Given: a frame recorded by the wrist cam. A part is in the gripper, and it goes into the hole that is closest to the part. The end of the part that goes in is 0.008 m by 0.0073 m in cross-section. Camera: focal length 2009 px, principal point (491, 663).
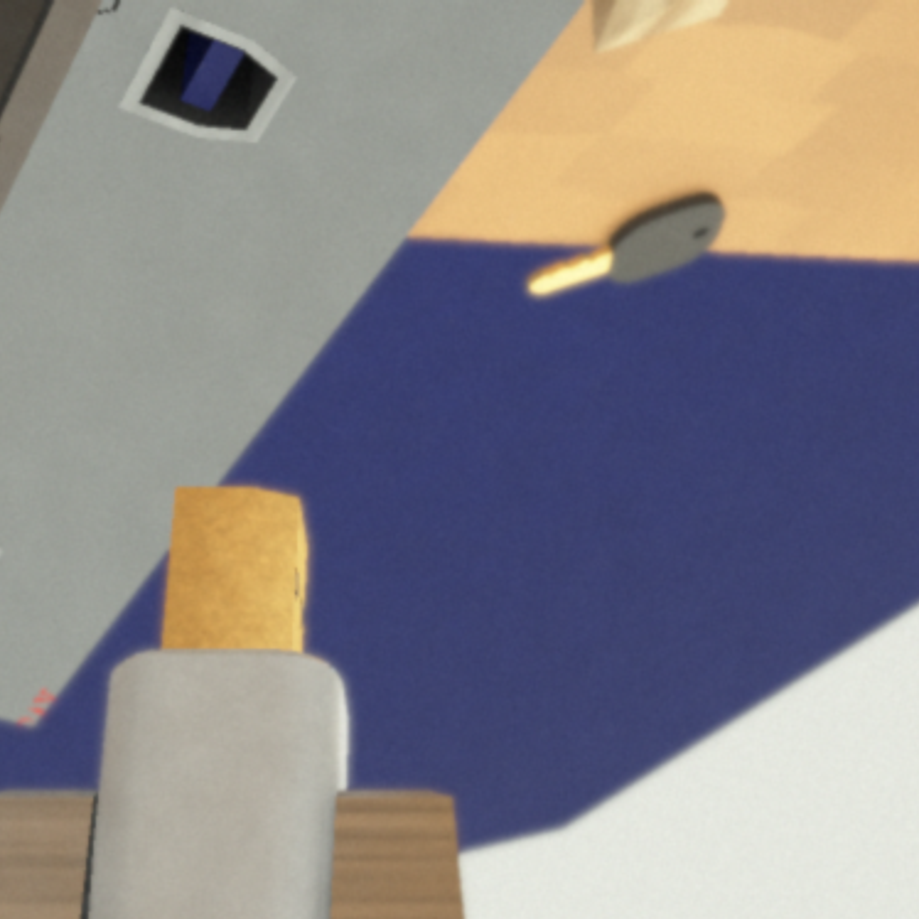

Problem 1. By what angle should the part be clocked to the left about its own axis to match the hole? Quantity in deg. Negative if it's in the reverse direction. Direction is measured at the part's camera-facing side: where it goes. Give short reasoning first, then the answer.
Across its leading end, its midline runs from (184, 519) to (303, 519)
Matched to the hole, that would run from (188, 504) to (298, 534)
So it's rolled about 28° to the left
Answer: -28
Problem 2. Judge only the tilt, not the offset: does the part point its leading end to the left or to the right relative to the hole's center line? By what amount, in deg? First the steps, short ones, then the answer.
Leading end at (244, 519)
20 mm back along its center line: (223, 819)
If it were straight, that would be at (214, 815)
The difference has a component of 9.7 px to the right
At about 17.79 px/mm, that's 9.7 / 17.79 = 0.5 mm
Its rear end leans asin(0.5 / 20) = 1° that way, so its leading end points to the left
Answer: Left, 1 degree
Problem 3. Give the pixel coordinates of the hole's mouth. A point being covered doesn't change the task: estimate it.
(211, 84)
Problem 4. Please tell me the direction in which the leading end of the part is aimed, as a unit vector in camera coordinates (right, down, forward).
[0.00, -0.89, 0.47]
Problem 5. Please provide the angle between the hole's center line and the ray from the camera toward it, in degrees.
46 degrees
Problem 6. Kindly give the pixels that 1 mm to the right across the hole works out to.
14.7
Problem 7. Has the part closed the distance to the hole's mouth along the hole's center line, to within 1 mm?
No
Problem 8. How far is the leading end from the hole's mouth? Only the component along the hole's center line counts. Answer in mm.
34.4 mm
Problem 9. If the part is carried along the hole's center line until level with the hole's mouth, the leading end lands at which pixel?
(285, 106)
